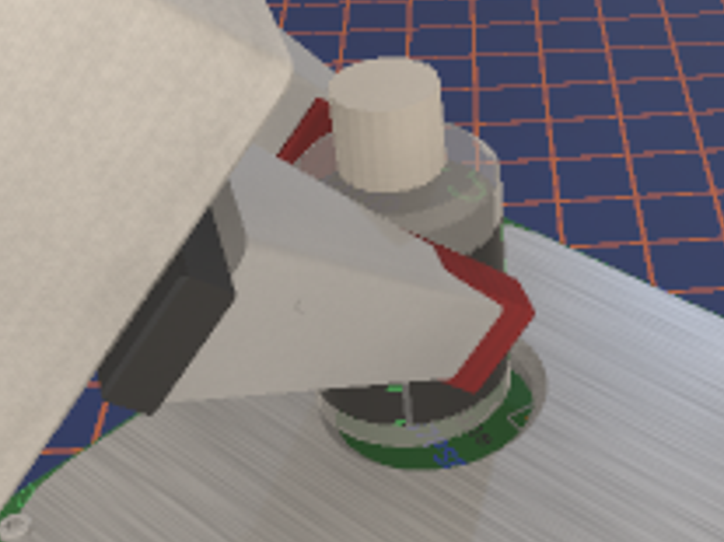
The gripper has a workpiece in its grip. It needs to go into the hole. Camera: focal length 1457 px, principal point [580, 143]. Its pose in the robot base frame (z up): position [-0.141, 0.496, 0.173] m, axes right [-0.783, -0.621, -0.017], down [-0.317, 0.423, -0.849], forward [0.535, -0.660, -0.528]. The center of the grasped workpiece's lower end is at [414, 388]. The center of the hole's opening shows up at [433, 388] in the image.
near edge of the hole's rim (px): [440, 459]
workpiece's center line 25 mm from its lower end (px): [400, 249]
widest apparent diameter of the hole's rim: 202 px
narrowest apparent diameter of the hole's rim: 133 px
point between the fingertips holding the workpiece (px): [455, 257]
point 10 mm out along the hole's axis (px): [428, 335]
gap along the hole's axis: 0.08 cm
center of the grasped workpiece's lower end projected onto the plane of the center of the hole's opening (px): [415, 392]

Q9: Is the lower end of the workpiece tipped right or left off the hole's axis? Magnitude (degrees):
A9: 0 deg

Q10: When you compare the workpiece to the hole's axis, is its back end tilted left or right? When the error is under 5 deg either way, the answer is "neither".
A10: neither

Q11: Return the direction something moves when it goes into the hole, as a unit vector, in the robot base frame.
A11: [0.00, 0.00, -1.00]

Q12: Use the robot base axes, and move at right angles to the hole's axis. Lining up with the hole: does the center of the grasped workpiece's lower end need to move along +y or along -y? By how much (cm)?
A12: 0.22 cm -y

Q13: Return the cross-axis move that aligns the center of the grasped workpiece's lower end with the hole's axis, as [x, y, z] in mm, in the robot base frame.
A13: [-1.5, -2.2, 0.0]
